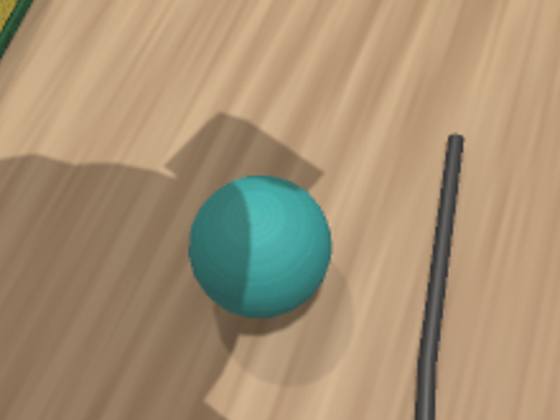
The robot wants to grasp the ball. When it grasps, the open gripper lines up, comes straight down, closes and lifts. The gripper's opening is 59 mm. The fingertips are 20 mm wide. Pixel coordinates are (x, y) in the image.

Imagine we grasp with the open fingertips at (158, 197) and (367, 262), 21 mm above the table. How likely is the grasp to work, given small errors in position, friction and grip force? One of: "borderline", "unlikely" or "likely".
likely
